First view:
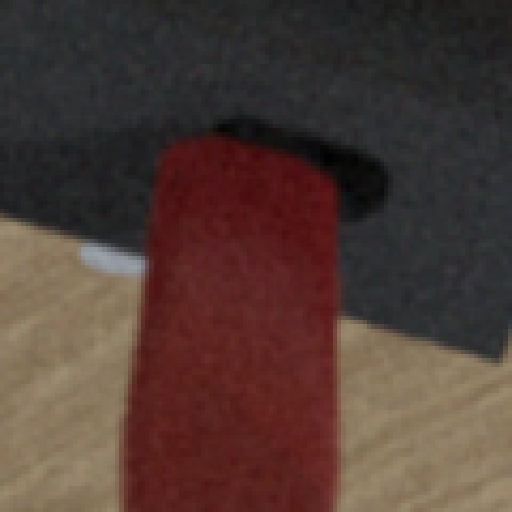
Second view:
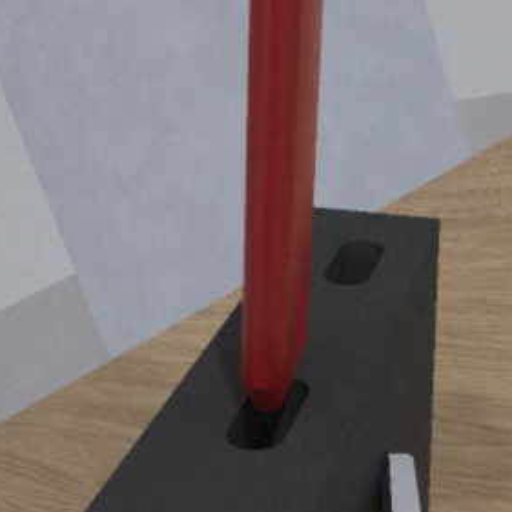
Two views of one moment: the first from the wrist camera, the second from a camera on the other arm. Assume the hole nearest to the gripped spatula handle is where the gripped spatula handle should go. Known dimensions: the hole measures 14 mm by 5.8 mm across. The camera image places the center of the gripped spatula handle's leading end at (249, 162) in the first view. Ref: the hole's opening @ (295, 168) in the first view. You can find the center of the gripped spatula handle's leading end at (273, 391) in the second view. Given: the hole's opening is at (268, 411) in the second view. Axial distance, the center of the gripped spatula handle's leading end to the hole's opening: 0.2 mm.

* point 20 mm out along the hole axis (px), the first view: (287, 299)
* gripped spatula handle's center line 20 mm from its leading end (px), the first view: (242, 278)
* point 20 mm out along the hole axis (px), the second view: (263, 220)
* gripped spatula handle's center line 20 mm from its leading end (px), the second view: (280, 205)
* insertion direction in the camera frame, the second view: [-0.01, 0.91, 0.42]
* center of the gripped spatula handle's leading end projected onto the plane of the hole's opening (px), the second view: (273, 393)
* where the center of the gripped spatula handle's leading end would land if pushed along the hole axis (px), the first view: (249, 161)
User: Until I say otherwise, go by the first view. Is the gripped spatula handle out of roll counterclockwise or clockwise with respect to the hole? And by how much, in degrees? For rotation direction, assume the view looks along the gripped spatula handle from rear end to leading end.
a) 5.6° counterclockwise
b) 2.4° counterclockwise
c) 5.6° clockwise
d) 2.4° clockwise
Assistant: b
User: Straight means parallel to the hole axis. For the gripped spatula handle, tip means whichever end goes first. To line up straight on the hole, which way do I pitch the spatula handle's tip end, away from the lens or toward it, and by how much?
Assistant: Toward the lens, 3.1°
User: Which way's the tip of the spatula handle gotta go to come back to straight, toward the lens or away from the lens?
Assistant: Toward
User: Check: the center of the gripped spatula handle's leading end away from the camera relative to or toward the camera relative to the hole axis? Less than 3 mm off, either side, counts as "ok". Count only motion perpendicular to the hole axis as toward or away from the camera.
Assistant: ok
